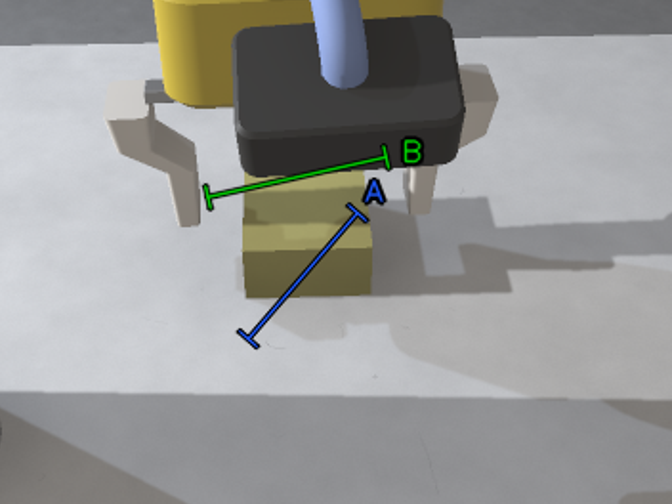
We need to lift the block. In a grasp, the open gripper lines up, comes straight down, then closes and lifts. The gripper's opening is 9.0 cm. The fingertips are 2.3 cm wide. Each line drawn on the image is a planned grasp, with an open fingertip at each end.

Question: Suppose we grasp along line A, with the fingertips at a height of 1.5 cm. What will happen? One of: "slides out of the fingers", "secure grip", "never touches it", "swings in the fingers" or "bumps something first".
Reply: bumps something first
